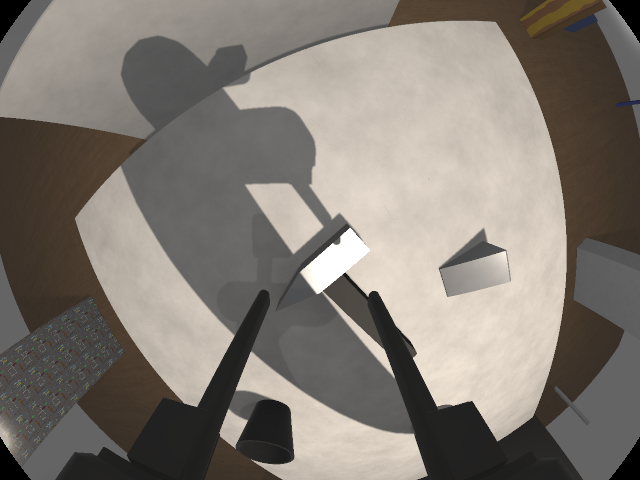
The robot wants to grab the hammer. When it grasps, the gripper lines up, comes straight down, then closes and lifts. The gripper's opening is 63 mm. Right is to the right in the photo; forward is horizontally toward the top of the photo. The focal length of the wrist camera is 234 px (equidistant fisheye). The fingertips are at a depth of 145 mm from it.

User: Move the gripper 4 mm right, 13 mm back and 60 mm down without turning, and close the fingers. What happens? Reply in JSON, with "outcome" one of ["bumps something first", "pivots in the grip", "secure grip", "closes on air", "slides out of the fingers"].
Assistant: {"outcome": "closes on air"}

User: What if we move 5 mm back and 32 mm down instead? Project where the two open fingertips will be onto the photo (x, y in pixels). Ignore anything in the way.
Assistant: (278, 286) and (359, 287)

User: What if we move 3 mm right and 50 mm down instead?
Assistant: (285, 272) and (360, 273)

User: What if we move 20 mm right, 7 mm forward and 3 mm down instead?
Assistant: (301, 288) and (397, 287)

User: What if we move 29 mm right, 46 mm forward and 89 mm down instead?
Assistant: (316, 212) and (381, 214)

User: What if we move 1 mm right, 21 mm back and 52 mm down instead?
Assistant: (284, 293) and (356, 294)

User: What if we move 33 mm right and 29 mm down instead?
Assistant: (320, 282) and (401, 281)

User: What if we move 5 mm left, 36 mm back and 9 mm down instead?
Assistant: (269, 335) and (354, 336)

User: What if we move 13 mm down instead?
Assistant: (273, 291) and (364, 292)
